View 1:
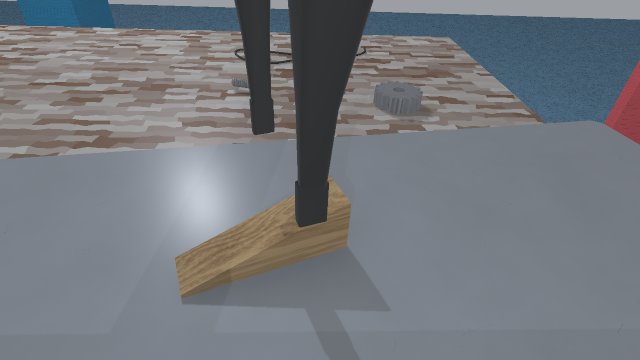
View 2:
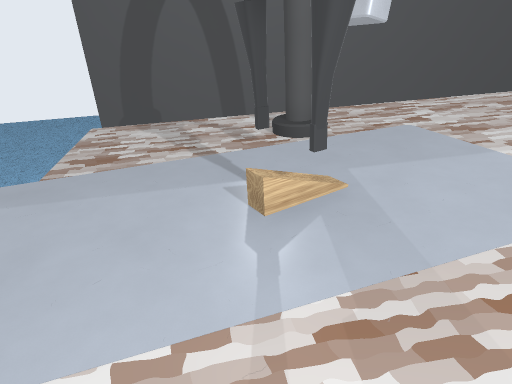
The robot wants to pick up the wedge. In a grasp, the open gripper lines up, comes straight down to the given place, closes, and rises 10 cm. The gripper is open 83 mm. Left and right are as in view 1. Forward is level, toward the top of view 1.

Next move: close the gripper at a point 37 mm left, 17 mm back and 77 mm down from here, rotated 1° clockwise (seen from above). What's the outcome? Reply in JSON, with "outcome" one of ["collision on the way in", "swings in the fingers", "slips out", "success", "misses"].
{"outcome": "collision on the way in"}
